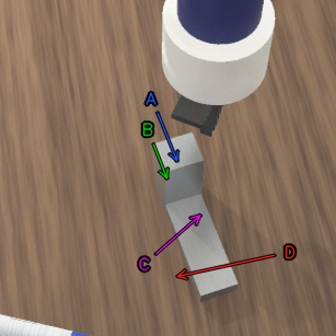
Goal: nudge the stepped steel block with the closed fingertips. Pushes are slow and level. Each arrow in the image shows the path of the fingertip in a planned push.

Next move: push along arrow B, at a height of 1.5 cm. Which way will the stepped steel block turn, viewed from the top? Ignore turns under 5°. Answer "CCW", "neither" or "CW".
neither
